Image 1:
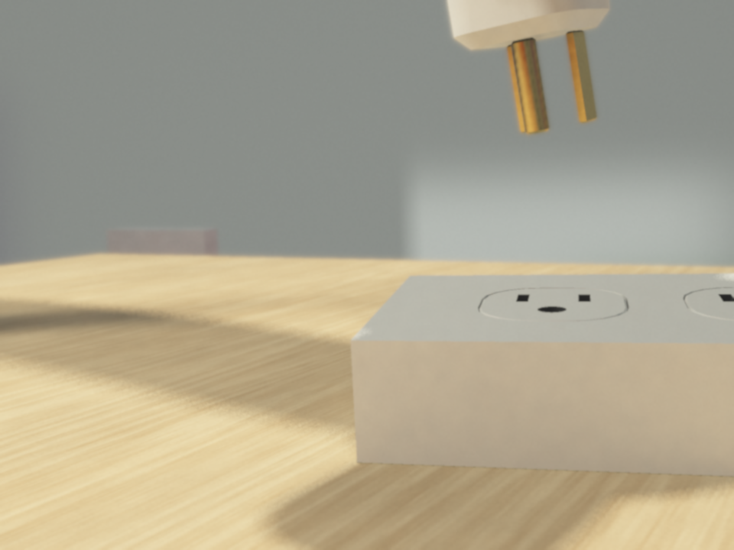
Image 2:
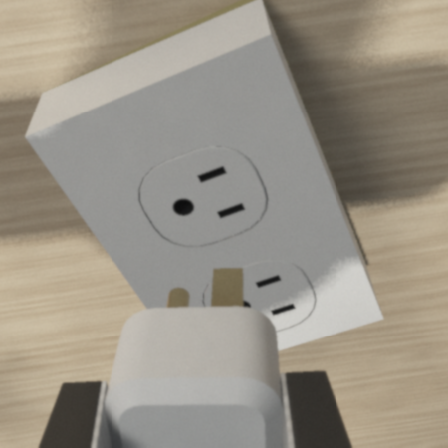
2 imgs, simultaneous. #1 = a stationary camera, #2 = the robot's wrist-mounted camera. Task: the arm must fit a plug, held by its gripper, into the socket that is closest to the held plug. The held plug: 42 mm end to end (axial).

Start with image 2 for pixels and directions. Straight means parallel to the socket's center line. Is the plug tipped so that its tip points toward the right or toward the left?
Its tip points toward the right.

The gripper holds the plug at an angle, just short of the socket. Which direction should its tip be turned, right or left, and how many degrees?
Left, 4 degrees

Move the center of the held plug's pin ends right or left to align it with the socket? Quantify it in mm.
0 mm

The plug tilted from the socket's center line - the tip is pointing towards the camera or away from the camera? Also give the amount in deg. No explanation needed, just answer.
Away, 7 deg

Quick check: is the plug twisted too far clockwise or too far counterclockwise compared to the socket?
clockwise

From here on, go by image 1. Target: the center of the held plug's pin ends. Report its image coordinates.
(549,129)

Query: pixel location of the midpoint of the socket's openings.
(552,303)

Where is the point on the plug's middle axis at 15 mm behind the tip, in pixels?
(537,53)

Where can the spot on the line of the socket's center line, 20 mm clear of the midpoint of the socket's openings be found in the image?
(551,206)

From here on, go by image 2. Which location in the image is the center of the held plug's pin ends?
(206,294)

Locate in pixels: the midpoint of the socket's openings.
(203,199)

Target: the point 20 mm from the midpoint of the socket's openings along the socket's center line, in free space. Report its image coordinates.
(205,249)

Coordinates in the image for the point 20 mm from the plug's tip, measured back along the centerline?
(201,357)

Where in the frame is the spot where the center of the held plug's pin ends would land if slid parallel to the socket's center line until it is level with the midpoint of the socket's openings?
(203,199)

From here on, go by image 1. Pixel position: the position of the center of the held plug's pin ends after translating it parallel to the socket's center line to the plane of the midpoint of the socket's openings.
(551,303)
